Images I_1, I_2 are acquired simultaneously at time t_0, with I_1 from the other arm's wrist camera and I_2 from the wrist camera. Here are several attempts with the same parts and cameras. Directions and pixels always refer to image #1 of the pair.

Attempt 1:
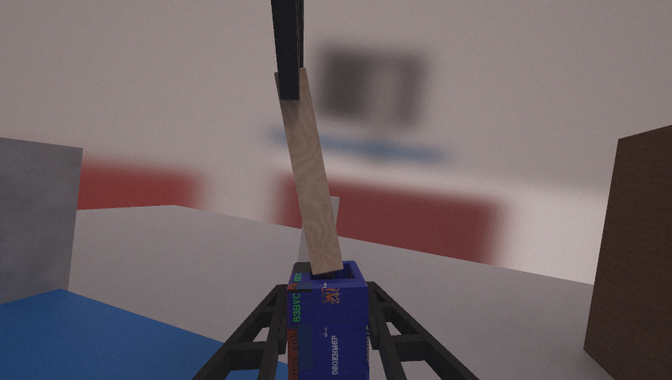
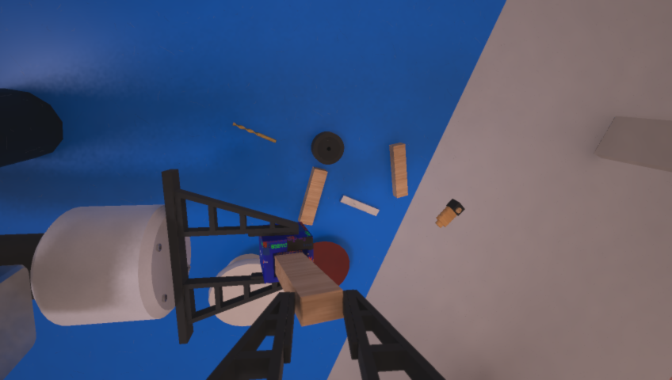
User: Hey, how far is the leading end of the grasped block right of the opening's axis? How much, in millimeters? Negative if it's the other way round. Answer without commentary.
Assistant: -1.6

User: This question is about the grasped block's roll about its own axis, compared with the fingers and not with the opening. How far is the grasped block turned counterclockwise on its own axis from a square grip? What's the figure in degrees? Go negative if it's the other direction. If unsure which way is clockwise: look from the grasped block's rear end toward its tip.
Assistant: 3

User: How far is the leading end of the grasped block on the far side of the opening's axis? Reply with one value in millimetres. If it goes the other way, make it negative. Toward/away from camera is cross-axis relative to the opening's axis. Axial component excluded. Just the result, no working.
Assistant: -2.1

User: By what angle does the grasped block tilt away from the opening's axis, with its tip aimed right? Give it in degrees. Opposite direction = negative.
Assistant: 10
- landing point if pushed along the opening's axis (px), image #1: (327, 271)
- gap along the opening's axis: 2.1 mm

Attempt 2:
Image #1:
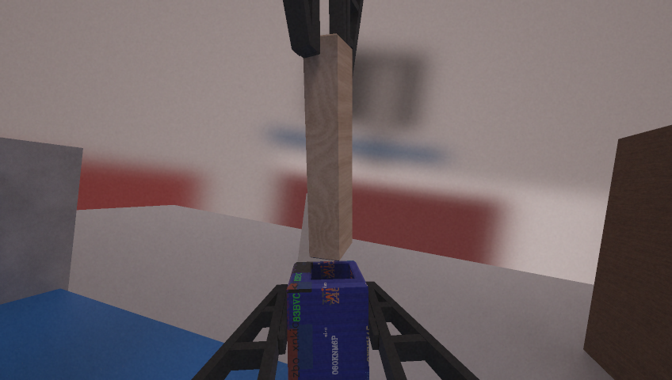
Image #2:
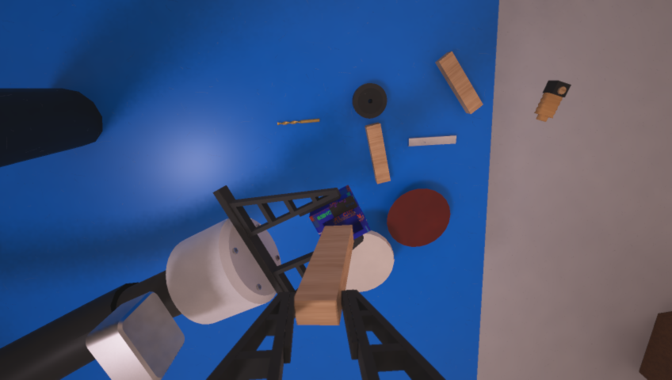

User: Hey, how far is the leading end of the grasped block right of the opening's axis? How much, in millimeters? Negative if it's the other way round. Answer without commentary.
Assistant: 0.3

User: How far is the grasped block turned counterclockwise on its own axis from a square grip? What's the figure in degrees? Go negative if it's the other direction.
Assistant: 7

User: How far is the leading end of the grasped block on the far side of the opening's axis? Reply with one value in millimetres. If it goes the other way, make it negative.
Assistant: -3.7

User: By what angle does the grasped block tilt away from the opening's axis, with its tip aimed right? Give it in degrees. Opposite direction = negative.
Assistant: 0
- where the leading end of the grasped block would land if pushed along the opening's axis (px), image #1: (332, 272)
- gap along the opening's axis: 9.3 mm
